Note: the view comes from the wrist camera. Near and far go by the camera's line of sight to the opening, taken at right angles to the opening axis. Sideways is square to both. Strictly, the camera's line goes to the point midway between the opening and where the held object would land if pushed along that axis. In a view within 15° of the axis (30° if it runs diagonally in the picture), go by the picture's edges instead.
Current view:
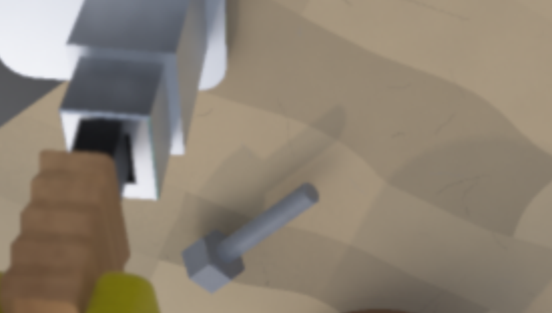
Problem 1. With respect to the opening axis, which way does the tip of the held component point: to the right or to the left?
Left
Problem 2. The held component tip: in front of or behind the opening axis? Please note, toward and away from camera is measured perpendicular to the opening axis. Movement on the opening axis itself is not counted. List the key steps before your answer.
Tip at (105, 140), opening at (110, 158)
Gap along the axis ≈ 0.8 mm
Pushed straight in, it lands at (106, 137)
Its miss has a component of 17.9 px toward the viewer
Scale that way ≈ 4.65 px/mm
Offset = 17.9 / 4.65 = 3.8 mm
Answer: In front
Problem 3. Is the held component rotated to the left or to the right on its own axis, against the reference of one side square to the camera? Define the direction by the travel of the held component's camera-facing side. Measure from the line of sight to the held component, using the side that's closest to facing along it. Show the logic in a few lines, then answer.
Across its tip, its midline runs from (85, 139) to (126, 142)
Square to the camera, that would run from (85, 134) to (125, 146)
So it's rolled about 17° to the left
Answer: Left
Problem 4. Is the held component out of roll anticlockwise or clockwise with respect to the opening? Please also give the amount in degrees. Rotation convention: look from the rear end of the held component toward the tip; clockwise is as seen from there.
1° clockwise
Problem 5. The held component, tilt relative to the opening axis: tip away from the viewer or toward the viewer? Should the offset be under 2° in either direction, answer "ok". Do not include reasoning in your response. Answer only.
Toward
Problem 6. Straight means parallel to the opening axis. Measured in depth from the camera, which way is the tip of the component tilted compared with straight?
Toward the camera
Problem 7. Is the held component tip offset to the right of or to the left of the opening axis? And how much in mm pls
1.5 mm left
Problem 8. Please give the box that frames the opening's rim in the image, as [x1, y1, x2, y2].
[82, 130, 137, 184]
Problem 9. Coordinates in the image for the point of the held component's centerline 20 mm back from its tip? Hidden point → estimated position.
(80, 238)
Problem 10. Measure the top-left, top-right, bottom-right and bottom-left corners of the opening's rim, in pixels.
(82, 130), (130, 133), (137, 184), (92, 181)
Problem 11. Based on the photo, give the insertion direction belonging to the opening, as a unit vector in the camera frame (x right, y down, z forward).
[0.01, -0.75, 0.66]
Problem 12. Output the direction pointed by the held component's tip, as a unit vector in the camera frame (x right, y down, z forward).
[0.02, -0.83, 0.56]
